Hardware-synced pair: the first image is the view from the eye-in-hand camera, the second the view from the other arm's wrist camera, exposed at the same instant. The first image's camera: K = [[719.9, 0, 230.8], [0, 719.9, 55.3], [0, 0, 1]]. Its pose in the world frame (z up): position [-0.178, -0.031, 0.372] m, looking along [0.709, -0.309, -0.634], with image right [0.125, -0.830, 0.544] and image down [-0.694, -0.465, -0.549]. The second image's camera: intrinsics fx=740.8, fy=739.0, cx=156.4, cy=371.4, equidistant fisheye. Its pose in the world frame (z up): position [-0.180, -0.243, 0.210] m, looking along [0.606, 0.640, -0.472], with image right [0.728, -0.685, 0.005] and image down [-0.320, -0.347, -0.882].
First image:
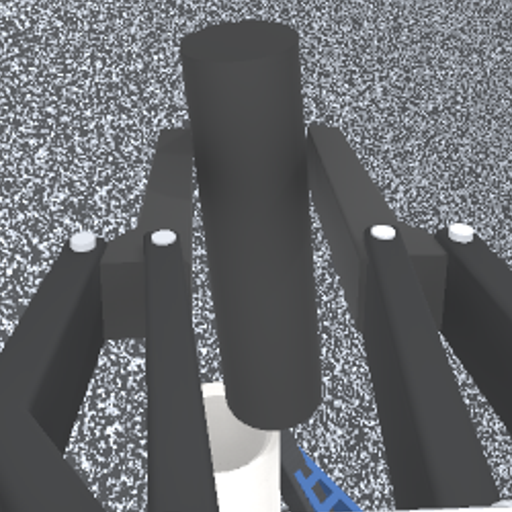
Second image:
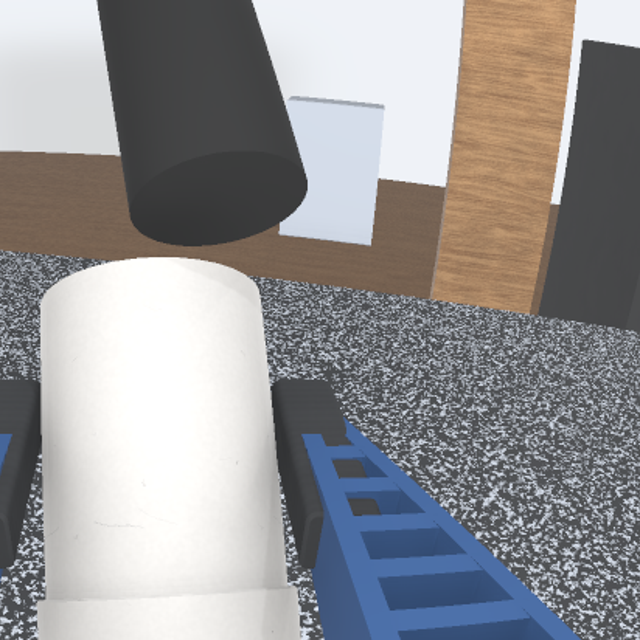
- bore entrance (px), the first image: (218,426)
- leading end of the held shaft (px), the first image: (273,389)
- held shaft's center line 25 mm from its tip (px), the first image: (267,326)
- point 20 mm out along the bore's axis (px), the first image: (215,374)
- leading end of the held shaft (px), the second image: (219,203)
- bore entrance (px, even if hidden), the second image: (150,306)
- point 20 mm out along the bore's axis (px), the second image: (145,209)
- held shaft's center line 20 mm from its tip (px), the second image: (199,111)
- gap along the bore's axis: 13.1 mm
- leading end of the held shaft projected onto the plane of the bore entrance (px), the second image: (226,271)
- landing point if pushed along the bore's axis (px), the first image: (274,422)

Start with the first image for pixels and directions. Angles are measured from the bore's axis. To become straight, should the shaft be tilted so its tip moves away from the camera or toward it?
It should be tilted so its tip moves toward the camera.

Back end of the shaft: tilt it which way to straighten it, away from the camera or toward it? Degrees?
Away from the camera, 3.8°

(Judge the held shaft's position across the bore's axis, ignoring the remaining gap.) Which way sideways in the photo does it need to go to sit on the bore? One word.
left

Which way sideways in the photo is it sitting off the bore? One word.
right

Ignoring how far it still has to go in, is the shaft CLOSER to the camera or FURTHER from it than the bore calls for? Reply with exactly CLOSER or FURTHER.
FURTHER

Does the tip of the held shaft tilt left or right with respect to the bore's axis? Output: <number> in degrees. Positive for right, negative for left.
3.7

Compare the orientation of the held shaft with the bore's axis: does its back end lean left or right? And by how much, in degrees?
left, 3.7 degrees

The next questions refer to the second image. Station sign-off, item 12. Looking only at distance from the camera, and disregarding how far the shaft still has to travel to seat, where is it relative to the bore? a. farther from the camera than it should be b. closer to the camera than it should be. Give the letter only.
b

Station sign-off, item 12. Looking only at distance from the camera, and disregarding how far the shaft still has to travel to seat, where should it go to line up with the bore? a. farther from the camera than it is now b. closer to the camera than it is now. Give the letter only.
a
